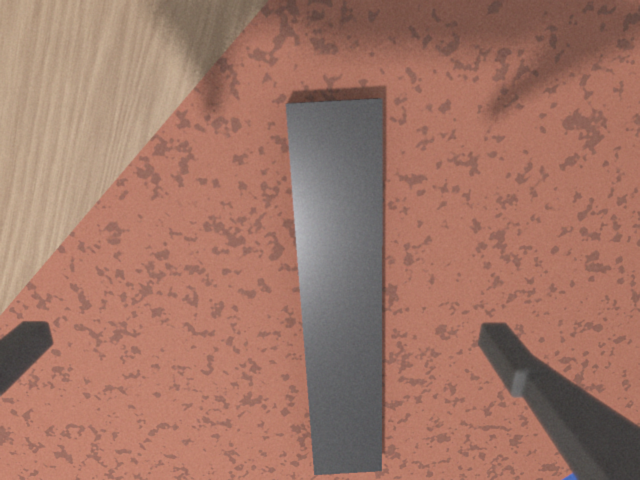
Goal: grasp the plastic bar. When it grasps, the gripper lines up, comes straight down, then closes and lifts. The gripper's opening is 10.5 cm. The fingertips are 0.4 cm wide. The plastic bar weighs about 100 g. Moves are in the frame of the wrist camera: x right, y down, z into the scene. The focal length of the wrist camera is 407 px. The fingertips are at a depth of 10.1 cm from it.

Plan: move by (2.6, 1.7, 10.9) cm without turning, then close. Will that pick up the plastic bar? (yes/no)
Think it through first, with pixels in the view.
Open fingertips: (243, 317) and (446, 317)
Their height above the table: 1.7 cm
Way in: clear.
Between the pads: nothing. They close 0.4 cm short of it.
Answer: no
